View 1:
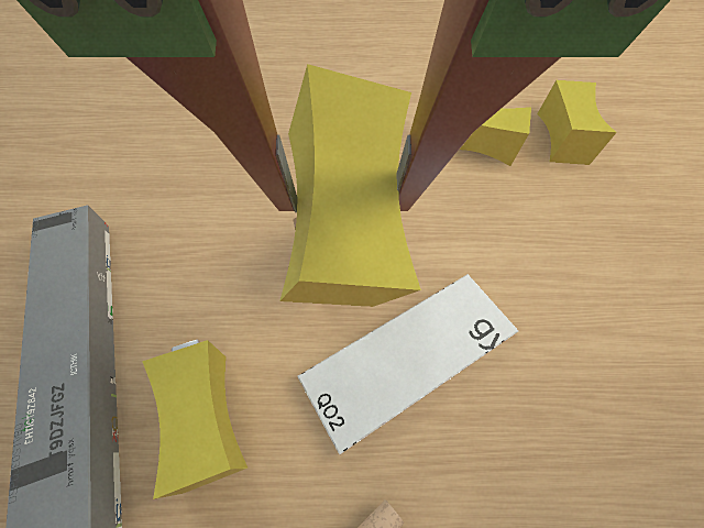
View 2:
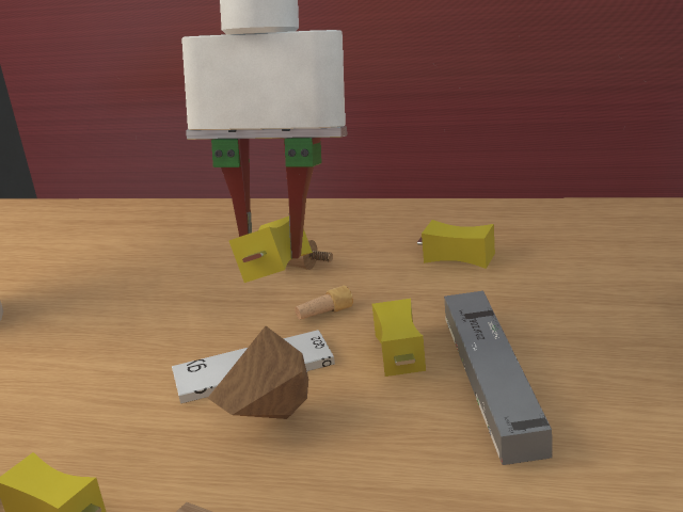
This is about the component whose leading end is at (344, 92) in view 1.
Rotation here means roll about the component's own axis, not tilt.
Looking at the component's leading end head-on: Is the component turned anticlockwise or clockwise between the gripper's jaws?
anticlockwise

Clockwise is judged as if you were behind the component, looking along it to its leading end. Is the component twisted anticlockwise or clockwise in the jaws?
clockwise

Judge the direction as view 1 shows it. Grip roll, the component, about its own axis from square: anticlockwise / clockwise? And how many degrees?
clockwise, 18.4°

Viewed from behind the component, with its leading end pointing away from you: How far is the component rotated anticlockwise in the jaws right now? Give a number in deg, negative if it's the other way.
-18.4
